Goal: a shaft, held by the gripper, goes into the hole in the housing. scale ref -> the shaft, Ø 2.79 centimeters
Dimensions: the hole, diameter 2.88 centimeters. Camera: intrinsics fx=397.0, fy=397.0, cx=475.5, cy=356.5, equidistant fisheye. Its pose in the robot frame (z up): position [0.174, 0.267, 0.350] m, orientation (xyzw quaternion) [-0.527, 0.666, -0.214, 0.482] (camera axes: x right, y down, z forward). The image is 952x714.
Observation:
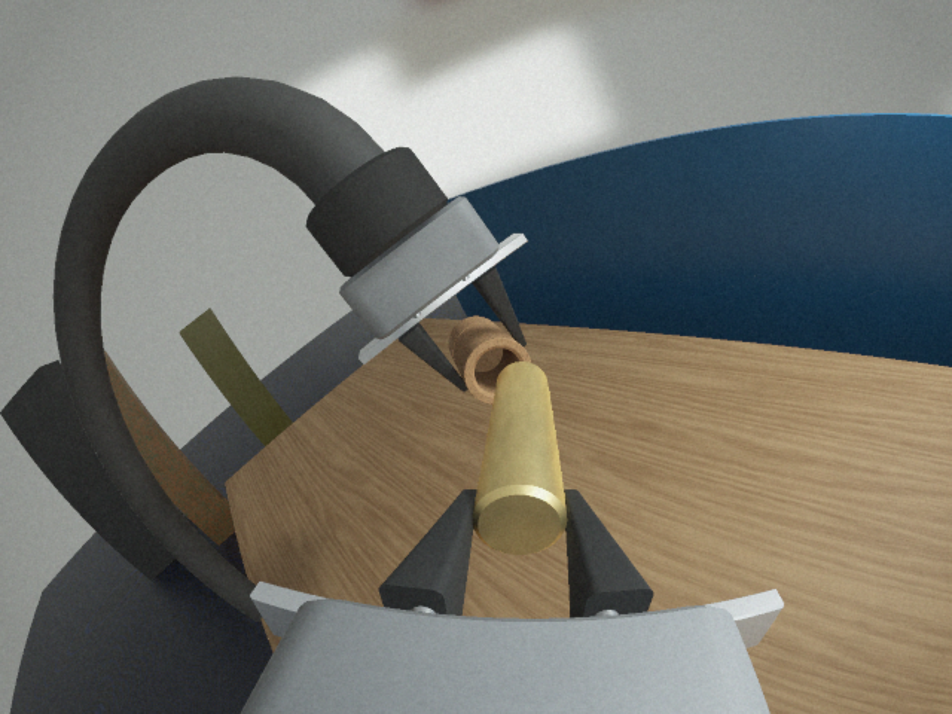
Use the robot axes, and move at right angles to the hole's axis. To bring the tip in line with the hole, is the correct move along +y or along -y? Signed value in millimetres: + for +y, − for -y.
6.1
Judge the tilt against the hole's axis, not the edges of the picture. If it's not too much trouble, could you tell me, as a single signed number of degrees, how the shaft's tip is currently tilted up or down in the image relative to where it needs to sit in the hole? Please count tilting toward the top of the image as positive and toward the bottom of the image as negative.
+2°
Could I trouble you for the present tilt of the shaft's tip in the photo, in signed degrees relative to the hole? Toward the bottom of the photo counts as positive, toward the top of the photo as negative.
-2°
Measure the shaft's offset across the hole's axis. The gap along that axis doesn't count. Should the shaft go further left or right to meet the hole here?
left
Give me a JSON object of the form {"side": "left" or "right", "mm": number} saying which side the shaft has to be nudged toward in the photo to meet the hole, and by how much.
{"side": "left", "mm": 7.0}
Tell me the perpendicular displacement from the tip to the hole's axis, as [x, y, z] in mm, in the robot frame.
[-1.4, 6.1, 3.2]
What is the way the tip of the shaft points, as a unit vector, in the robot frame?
[0.97, 0.01, -0.23]
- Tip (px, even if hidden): (522, 384)
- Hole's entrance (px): (498, 372)
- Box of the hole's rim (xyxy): [475, 348, 521, 394]
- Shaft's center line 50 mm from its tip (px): (521, 427)
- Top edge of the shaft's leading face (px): (522, 364)
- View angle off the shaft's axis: 21 degrees
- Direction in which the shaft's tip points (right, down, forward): [0.11, -0.30, 0.95]
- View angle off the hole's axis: 23 degrees
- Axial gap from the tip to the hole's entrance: 23.8 mm
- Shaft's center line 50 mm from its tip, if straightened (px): (556, 423)
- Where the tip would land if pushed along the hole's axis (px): (510, 371)
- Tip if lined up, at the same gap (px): (509, 385)
